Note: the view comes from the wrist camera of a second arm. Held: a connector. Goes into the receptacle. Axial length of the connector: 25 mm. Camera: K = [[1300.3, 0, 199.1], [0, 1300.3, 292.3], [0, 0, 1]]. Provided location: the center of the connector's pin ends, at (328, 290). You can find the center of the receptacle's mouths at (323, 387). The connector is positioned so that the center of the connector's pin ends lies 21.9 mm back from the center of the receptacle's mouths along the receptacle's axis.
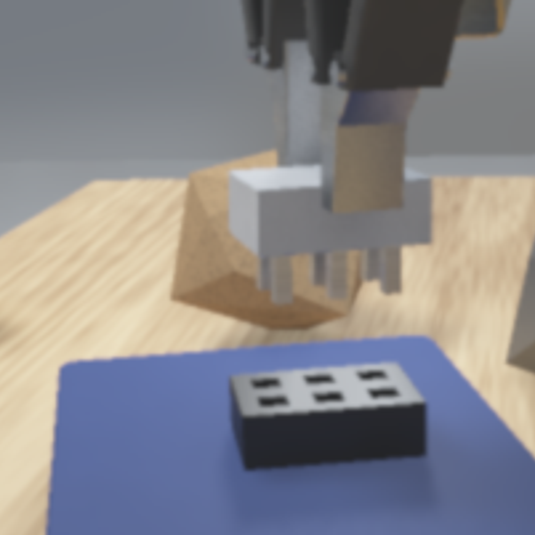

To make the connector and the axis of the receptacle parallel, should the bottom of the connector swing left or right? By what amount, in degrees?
right, 1°
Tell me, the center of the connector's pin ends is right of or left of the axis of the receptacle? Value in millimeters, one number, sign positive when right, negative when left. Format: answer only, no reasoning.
1.5
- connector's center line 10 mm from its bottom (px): (327, 244)
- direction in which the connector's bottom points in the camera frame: [0.03, 0.97, 0.25]
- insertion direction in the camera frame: [0.05, 0.96, 0.26]
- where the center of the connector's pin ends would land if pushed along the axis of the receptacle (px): (330, 386)
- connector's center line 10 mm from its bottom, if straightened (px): (326, 245)
